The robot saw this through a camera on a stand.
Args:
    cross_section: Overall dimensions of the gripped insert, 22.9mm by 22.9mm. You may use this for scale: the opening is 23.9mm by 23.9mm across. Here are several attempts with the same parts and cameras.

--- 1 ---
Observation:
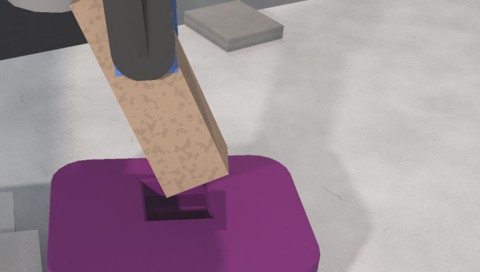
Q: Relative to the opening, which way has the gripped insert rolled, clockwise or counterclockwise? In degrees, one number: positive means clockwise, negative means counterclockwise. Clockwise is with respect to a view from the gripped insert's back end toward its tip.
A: 6
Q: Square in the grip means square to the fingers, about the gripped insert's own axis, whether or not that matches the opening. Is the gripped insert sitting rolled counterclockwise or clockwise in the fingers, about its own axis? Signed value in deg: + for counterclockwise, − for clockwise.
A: 2
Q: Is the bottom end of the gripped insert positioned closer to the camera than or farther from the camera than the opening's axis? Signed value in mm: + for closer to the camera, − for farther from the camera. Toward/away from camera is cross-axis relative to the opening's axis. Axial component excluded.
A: 3.1
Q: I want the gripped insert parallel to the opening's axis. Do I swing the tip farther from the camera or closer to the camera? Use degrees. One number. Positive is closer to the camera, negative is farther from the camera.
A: -9

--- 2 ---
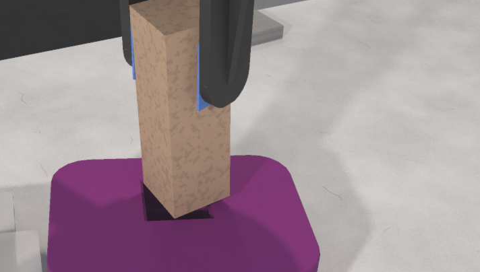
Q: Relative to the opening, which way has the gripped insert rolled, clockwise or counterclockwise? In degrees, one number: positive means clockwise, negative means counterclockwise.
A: -24
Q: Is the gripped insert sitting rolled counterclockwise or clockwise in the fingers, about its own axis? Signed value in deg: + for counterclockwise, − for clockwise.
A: -17
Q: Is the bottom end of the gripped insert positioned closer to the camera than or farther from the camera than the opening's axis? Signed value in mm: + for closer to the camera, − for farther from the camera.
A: -0.6
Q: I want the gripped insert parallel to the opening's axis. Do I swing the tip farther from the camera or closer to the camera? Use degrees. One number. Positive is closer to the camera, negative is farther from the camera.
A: 4

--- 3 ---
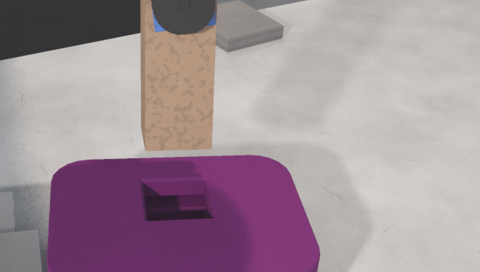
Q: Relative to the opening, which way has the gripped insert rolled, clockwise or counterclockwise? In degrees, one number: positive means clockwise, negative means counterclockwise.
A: 0
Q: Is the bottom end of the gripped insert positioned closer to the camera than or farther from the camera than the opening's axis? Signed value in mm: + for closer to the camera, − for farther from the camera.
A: -5.7
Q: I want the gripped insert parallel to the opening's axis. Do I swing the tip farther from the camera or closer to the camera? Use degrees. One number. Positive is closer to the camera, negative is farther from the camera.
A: -10
